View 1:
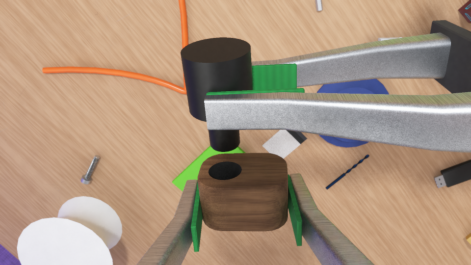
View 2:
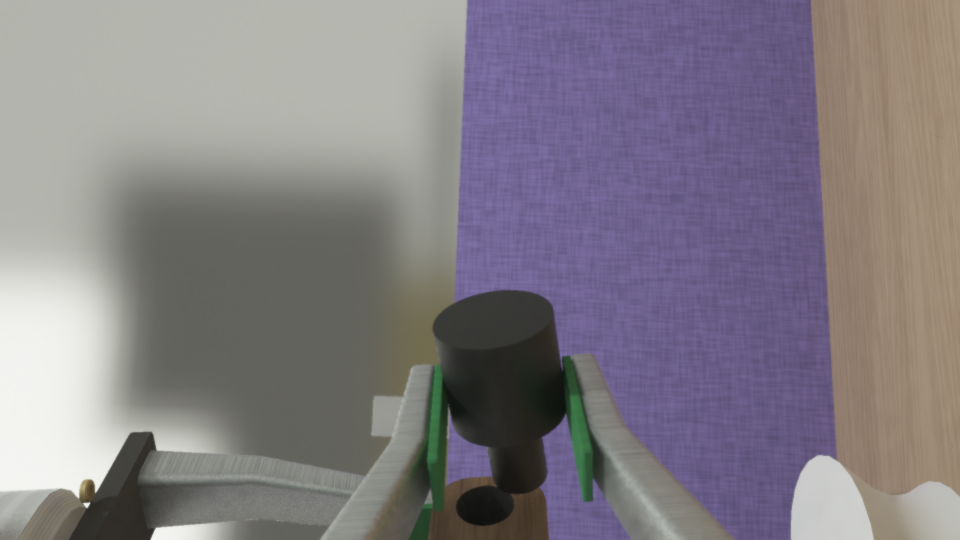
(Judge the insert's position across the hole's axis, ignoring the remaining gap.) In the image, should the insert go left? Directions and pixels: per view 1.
Yes
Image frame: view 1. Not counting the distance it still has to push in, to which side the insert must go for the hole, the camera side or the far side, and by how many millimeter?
To the camera side, 7.7 mm.
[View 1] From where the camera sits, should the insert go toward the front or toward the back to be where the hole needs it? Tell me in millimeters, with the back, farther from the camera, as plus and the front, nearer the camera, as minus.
-7.7 mm
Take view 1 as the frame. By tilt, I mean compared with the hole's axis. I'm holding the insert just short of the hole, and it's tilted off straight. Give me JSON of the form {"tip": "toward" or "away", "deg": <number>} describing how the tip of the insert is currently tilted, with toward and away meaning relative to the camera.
{"tip": "away", "deg": 5}
